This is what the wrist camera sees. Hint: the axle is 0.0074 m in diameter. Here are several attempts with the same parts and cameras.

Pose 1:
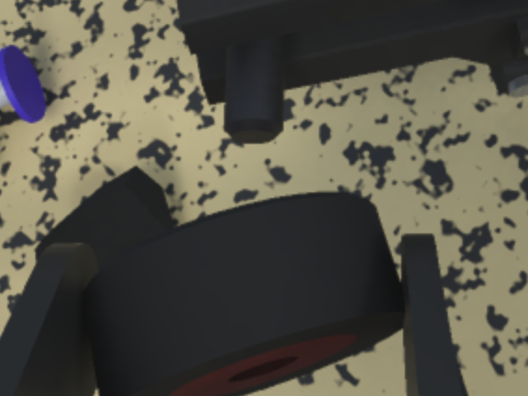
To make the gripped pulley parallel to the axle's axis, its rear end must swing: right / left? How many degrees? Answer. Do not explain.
16 deg left
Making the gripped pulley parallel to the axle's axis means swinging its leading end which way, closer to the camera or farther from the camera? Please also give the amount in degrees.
2 deg closer
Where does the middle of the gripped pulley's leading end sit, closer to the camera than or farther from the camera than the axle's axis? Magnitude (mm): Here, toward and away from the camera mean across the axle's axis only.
0.9 mm closer
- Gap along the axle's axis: 13.5 mm

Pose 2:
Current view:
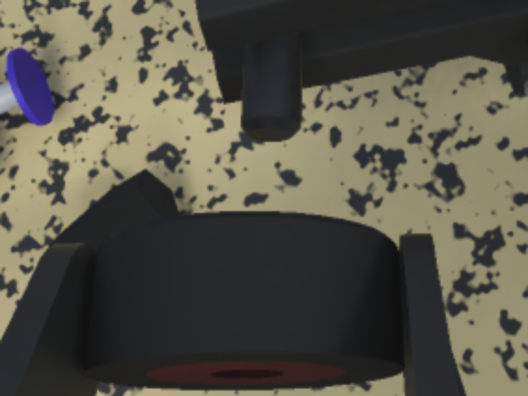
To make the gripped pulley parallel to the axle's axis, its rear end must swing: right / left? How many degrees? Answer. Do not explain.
0 deg
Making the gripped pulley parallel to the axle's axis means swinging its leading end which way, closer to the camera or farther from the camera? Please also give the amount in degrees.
0 deg
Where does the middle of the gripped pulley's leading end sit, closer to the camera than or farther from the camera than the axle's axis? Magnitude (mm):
0.4 mm farther
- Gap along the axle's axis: 13.2 mm

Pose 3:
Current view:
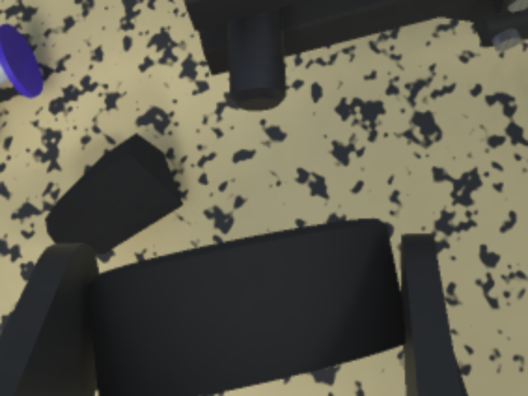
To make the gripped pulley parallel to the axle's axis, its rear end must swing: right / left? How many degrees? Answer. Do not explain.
7 deg left
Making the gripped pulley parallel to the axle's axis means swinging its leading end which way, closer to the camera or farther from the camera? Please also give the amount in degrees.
6 deg farther
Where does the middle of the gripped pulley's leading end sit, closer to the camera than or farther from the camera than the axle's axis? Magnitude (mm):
6.9 mm closer
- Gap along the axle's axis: 18.9 mm

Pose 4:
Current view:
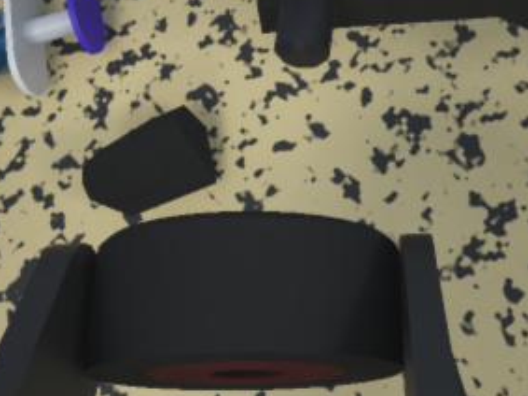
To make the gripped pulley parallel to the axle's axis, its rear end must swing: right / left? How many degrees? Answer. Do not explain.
7 deg left
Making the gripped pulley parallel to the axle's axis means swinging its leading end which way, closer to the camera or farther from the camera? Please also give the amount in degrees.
1 deg closer
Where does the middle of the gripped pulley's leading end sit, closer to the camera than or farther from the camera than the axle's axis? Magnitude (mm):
2.9 mm closer
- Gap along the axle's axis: 24.9 mm

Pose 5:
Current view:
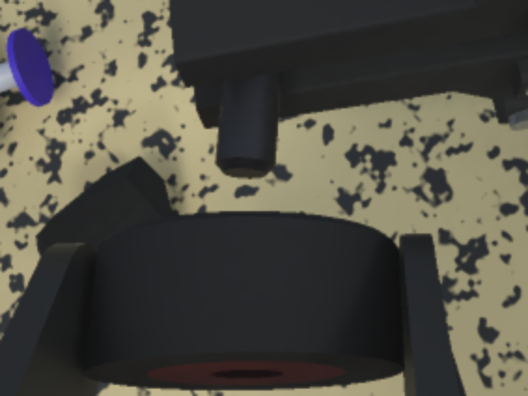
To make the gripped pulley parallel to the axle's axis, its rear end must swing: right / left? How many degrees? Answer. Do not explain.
3 deg left
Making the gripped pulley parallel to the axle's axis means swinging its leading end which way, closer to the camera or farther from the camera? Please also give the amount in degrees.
4 deg closer
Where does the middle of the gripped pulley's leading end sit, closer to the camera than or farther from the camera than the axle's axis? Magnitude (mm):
3.7 mm closer
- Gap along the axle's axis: 9.3 mm

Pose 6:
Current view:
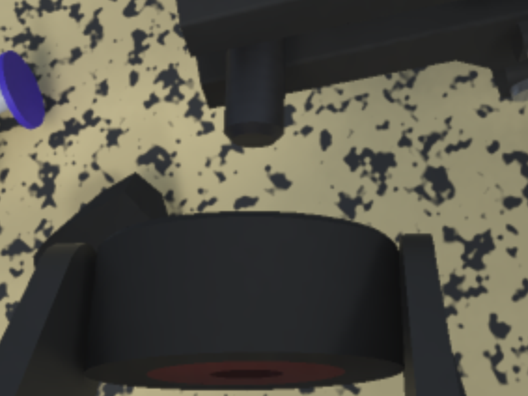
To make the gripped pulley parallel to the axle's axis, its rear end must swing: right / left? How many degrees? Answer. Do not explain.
0 deg
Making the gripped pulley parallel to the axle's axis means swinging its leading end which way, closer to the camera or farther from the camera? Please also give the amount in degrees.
0 deg
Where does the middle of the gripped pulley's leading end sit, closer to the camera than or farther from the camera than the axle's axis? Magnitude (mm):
0.0 mm
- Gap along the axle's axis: 12.6 mm
